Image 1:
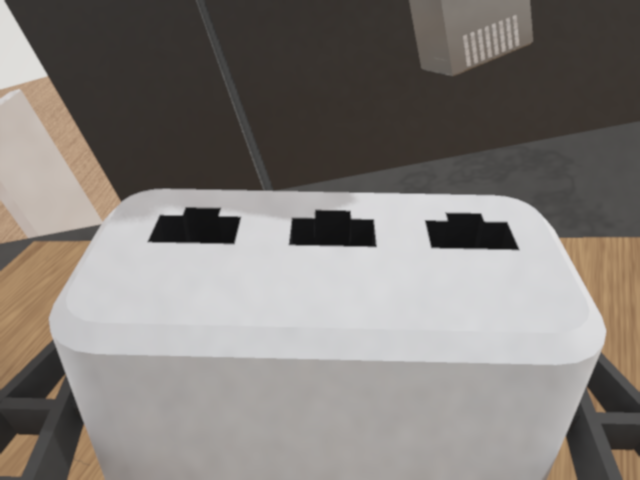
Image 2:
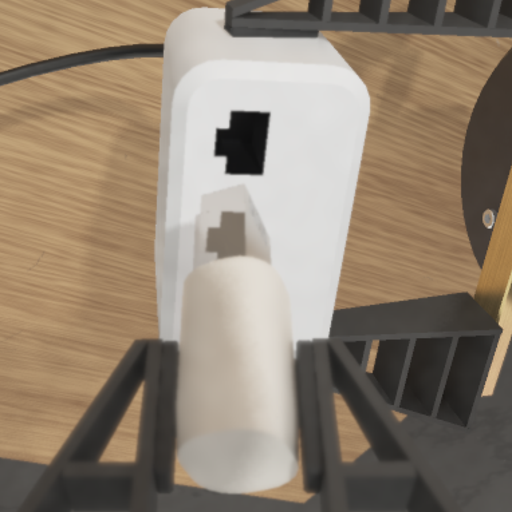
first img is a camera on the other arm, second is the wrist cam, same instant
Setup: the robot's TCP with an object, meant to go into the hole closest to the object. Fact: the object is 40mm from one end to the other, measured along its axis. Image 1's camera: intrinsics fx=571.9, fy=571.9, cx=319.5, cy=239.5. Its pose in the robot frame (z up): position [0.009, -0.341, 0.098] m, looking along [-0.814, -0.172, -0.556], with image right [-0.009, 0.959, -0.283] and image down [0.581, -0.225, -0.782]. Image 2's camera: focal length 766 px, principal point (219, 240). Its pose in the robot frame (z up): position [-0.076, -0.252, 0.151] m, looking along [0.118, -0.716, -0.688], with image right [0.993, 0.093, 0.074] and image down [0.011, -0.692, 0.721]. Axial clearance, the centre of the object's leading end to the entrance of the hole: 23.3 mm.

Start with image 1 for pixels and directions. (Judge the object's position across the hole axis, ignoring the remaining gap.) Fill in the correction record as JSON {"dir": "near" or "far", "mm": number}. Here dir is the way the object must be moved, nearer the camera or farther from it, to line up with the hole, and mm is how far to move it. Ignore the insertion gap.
{"dir": "near", "mm": 3.7}
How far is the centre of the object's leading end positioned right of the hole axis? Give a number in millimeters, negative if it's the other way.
-3.3
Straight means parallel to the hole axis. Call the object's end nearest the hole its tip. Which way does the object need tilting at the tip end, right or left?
Left
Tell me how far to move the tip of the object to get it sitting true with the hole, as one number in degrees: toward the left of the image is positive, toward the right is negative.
17°
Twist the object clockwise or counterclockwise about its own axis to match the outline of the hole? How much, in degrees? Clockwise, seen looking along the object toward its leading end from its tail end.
26° clockwise
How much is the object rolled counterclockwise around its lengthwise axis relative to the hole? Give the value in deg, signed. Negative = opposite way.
26
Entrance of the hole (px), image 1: (470, 234)
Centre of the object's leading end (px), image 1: (476, 57)
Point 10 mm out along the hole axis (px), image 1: (483, 171)
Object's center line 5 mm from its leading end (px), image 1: (470, 15)
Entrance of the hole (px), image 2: (247, 143)
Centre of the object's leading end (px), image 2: (236, 216)
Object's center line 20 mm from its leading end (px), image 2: (237, 321)
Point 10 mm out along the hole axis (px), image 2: (255, 167)
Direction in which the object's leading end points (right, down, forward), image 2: [0.01, -0.70, 0.71]
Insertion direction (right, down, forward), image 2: [-0.10, -0.49, 0.87]
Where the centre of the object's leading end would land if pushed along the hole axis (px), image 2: (220, 154)
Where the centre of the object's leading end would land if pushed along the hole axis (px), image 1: (449, 216)
